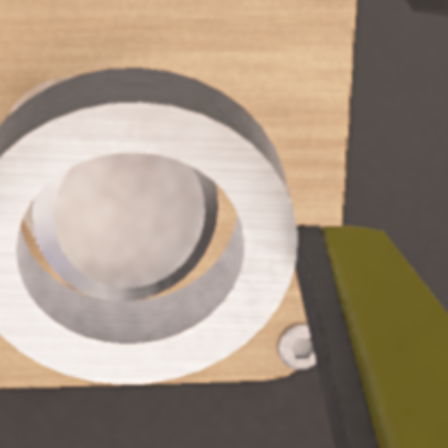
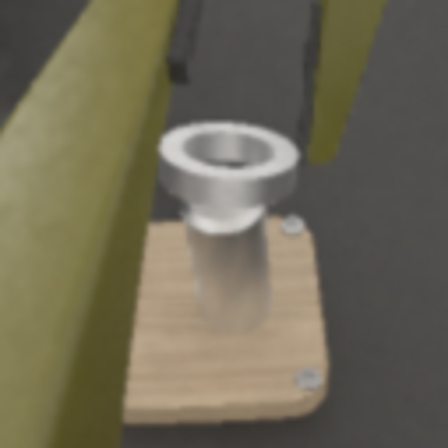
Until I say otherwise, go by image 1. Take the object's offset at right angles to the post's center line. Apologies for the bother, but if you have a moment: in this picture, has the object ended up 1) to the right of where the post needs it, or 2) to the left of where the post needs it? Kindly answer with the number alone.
2

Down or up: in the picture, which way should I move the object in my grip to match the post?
down

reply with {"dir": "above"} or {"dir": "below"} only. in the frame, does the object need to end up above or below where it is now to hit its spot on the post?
{"dir": "below"}

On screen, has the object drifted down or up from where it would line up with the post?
Up

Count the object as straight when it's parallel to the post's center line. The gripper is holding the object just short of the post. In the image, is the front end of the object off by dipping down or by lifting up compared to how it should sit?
up

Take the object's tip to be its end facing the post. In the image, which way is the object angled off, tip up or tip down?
Tip up

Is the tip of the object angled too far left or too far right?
Too far right

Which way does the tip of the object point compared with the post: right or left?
Right

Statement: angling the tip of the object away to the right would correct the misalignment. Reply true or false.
false
